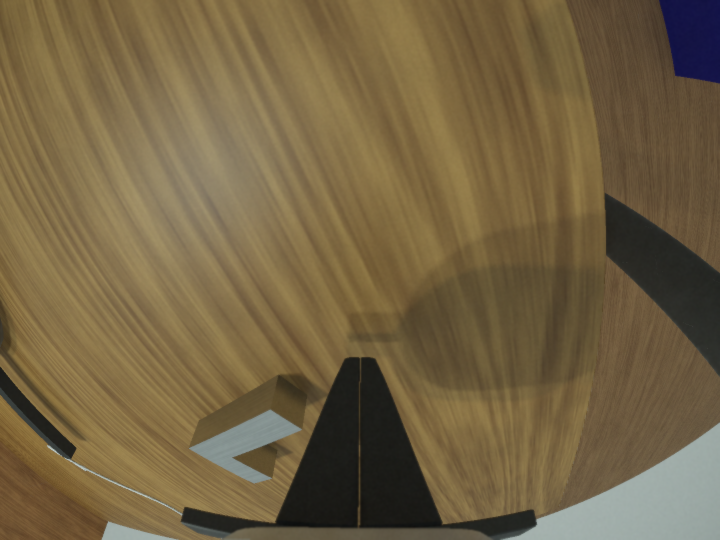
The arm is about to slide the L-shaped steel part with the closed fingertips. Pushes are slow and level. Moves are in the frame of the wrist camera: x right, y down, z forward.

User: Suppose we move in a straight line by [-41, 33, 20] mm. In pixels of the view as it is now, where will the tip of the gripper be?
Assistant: [278, 411]

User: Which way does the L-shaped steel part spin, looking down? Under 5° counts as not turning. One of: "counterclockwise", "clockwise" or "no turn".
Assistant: no turn
